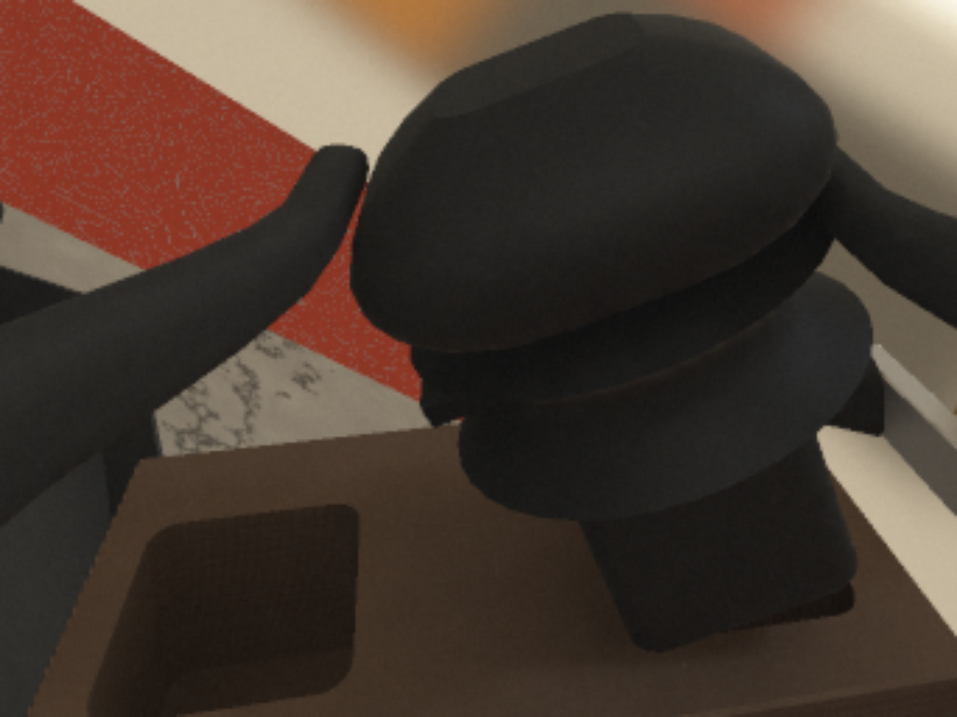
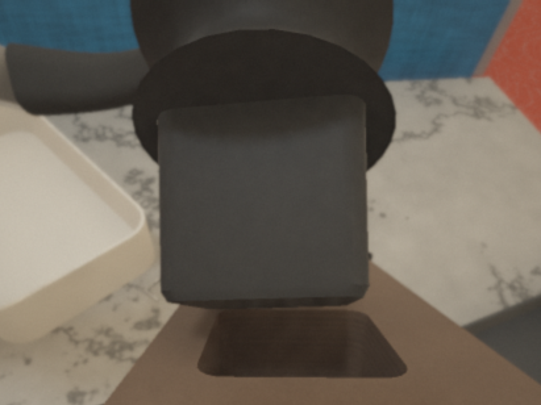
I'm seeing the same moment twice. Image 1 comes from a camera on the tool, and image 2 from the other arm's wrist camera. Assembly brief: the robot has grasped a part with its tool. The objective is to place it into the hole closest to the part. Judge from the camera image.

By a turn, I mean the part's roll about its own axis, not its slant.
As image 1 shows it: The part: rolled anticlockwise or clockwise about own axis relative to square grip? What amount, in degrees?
3° anticlockwise

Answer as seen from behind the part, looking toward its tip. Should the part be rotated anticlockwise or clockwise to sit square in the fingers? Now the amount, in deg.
3° clockwise

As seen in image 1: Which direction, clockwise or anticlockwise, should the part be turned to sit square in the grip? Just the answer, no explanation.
Clockwise

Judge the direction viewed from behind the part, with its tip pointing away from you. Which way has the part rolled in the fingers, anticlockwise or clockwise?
Anticlockwise
